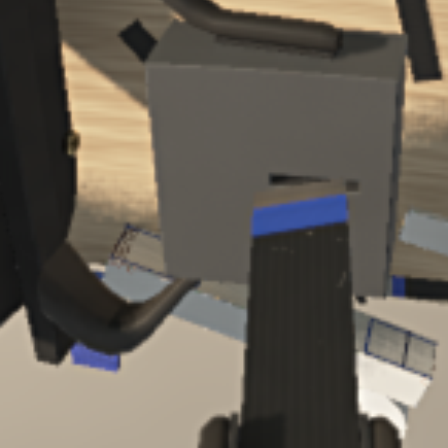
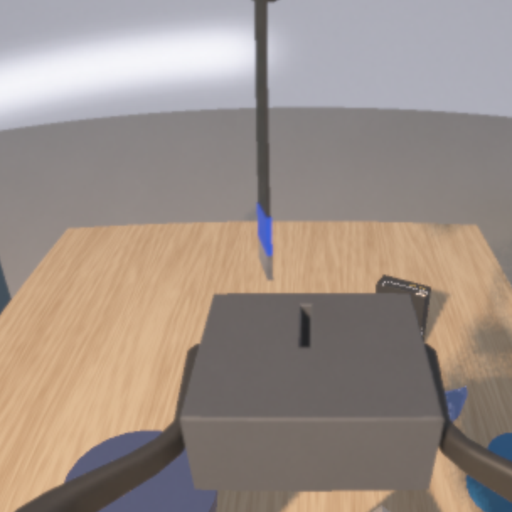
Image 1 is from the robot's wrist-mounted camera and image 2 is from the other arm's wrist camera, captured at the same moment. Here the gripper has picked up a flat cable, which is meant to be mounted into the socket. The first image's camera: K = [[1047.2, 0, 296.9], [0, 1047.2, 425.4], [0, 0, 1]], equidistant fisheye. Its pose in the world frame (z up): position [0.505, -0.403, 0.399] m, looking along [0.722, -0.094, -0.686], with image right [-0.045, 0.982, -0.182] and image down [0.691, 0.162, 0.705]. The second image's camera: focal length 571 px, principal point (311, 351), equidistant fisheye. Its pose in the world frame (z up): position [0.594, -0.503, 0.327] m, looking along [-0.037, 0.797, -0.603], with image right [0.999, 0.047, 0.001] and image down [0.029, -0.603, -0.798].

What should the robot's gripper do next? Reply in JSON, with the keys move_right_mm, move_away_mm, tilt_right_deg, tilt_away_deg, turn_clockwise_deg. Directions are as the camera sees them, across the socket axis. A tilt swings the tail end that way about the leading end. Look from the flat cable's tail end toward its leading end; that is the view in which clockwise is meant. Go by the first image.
{"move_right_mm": 1.9, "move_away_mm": 6.3, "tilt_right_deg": -9, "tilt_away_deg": 2, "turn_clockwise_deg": 11}
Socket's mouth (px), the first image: (314, 184)
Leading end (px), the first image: (299, 187)
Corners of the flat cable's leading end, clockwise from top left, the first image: (254, 192), (344, 177), (345, 183), (255, 198)
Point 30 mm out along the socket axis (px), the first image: (277, 312)
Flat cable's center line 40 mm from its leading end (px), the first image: (299, 395)
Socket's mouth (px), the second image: (305, 324)
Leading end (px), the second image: (265, 268)
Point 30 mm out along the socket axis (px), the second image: (304, 159)
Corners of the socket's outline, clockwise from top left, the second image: (301, 305), (310, 305), (310, 346), (300, 346)
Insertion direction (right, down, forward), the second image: [0.00, 0.81, 0.59]
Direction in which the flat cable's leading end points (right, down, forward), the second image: [0.00, 0.89, 0.45]
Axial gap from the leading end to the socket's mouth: 11.5 mm
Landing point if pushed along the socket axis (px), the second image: (268, 325)
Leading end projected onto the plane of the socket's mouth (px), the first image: (313, 145)
